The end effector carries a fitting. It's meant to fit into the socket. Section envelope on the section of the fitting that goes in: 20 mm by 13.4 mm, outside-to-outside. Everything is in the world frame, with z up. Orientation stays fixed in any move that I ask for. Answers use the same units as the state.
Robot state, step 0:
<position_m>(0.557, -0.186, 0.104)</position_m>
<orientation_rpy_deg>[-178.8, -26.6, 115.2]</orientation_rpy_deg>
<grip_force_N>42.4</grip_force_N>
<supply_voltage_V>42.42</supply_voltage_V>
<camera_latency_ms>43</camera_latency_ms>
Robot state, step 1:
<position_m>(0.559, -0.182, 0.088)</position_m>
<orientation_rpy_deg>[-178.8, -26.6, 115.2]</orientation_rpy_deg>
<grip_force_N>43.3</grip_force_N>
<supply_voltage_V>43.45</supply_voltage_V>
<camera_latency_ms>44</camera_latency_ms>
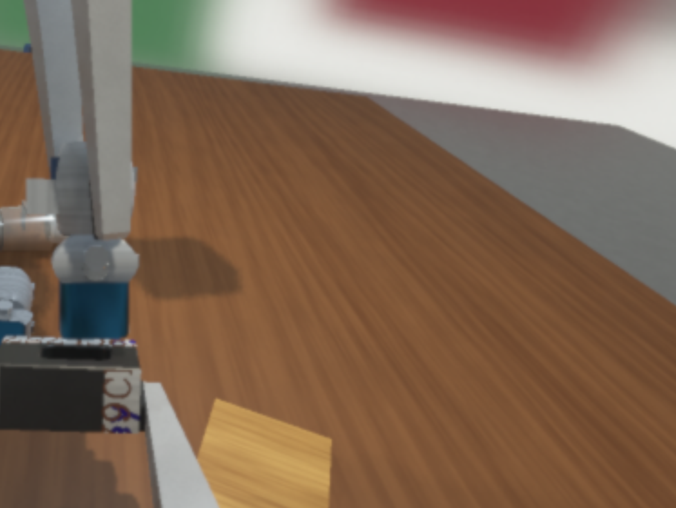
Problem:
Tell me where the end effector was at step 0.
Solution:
(0.557, -0.186, 0.104)
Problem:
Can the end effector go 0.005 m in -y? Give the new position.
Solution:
(0.559, -0.187, 0.088)
